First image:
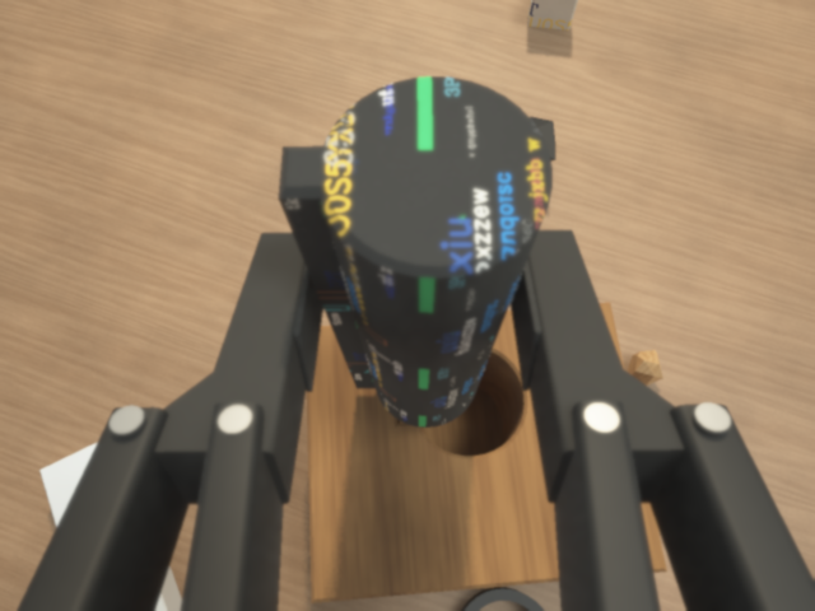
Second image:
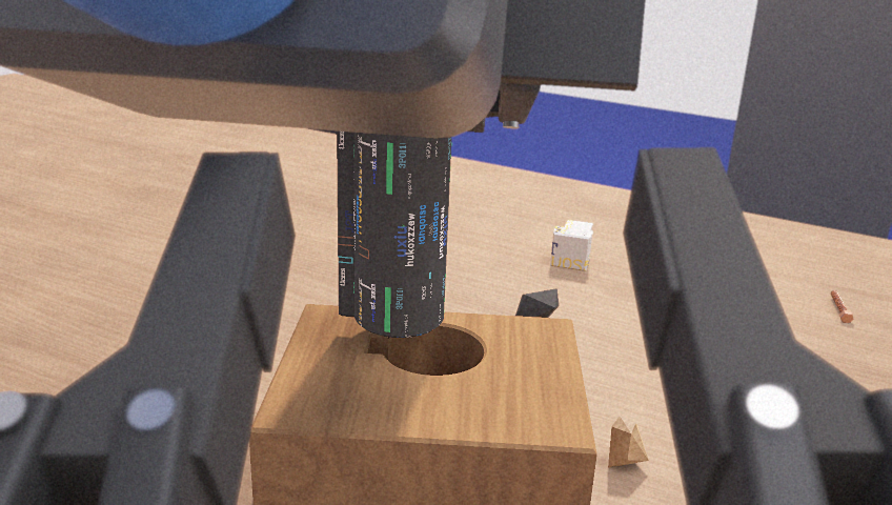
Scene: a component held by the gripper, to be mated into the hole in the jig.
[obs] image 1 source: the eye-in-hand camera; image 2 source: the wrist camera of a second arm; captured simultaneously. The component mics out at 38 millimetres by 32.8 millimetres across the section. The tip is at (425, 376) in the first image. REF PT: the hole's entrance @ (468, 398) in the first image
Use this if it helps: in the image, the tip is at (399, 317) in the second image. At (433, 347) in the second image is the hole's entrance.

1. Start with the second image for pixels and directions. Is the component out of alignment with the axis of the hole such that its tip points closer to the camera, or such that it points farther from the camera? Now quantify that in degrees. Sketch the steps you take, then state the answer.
If it were straight, the component would be seen about 62° from end-on
It's seen about 62° from end-on
Its top leans 62 - 62 = 0°
Final answer: 0°

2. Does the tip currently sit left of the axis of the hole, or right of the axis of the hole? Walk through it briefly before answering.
Tip at (399, 317), hole at (433, 347)
Gap along the axis ≈ 7.7 mm
Pushed straight in, it lands at (398, 336)
Its miss has a component of 35.3 px left
Scale that way ≈ 2.74 px/mm
Offset = 35.3 / 2.74 = 12.9 mm
Final answer: Left

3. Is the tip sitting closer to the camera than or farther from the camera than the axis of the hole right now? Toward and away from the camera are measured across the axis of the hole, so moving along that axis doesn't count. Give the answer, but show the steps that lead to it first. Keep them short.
The second image: tip at (399, 317), hole at (433, 347)
The first image: tip at (425, 376), hole at (468, 398)
Let g be the gap along the axis, d the offset away from the second image's camera, and s the offset to the right in the second image
s ≈ -12.9 mm
In the second image it looks 10.3 mm out along the axis: 0.87 g + 0.5 d + 0.01 s = 10.3
In the first image it looks 1.8 mm out along the axis: 0.22 g + 0.85 d + 0.49 s = 1.8
Solving: g = 7.6 mm, d = 7.6 mm
Final answer: Farther

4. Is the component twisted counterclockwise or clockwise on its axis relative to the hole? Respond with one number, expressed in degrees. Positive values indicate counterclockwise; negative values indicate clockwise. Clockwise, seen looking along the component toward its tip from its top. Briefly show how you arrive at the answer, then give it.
Across its tip, its midline runs from (351, 313) to (447, 322)
Matched to the hole, that would run from (350, 314) to (447, 320)
So it's rolled about 5° clockwise
Final answer: -5

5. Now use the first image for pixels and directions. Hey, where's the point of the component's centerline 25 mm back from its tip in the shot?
(426, 354)

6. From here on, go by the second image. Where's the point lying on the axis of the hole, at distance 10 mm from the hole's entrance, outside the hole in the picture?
(434, 322)

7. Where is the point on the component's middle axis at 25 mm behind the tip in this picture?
(400, 254)

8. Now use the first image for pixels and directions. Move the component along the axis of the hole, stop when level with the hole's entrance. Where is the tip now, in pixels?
(425, 382)
